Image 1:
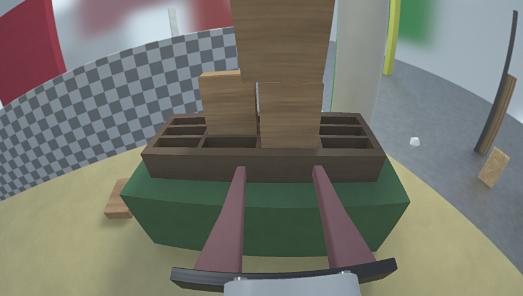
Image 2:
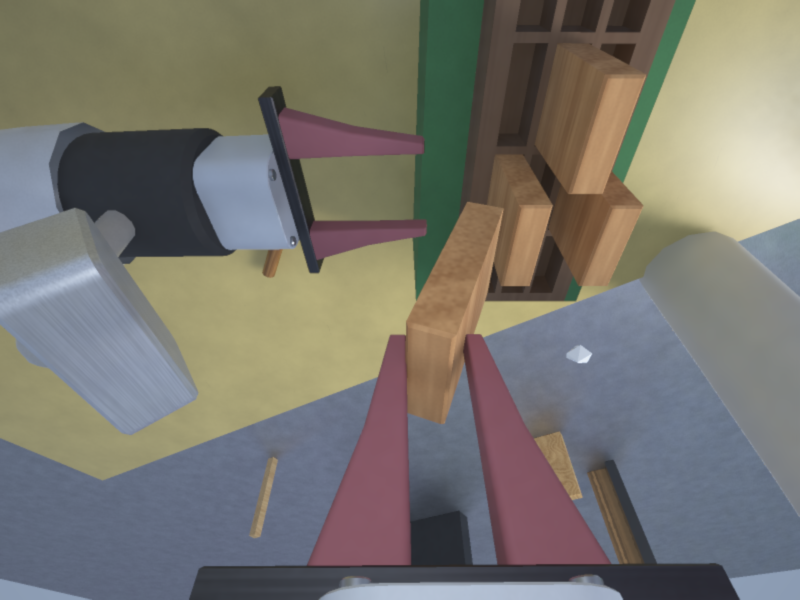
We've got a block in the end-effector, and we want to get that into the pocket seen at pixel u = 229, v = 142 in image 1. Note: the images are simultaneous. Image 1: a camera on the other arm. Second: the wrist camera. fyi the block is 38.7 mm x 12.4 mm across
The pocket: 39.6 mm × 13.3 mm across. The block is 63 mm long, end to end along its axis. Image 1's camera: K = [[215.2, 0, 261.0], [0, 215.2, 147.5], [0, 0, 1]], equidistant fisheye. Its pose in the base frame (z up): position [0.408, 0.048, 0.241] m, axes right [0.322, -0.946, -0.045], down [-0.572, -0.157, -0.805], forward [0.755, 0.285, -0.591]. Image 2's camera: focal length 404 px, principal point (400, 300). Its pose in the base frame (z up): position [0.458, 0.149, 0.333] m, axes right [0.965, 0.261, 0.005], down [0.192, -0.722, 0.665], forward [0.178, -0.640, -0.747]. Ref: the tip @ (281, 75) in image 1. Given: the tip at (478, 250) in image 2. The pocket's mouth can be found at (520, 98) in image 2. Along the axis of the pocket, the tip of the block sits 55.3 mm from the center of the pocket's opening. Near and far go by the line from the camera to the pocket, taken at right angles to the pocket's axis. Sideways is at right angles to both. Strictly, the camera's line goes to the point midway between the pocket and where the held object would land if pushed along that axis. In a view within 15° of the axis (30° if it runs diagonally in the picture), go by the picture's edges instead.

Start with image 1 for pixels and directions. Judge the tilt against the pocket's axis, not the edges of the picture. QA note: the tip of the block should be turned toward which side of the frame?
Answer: Left

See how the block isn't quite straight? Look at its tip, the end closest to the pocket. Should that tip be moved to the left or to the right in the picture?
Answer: Left
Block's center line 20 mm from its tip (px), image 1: (282, 40)
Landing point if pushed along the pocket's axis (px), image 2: (460, 183)

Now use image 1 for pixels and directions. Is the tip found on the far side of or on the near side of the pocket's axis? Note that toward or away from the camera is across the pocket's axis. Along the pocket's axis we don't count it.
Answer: Near side

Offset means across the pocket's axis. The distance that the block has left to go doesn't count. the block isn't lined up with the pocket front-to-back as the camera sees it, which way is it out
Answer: forward, toward the camera
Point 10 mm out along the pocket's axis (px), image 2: (526, 106)

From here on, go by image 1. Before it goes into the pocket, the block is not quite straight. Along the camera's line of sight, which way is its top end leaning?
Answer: Toward the camera

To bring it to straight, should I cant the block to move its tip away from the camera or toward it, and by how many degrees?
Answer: Tip toward the camera, 21°

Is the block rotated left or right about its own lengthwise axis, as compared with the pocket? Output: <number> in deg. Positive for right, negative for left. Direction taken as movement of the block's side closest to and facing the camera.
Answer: 0
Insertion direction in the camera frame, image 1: [0.04, 0.81, 0.59]
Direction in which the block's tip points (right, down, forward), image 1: [0.05, 0.54, 0.84]
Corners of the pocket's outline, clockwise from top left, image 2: (513, 42), (548, 43), (526, 146), (496, 146)
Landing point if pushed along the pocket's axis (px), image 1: (281, 161)

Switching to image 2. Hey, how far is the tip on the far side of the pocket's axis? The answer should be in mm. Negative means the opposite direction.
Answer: 21.4

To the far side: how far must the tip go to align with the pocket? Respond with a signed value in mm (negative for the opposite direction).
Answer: -21.4
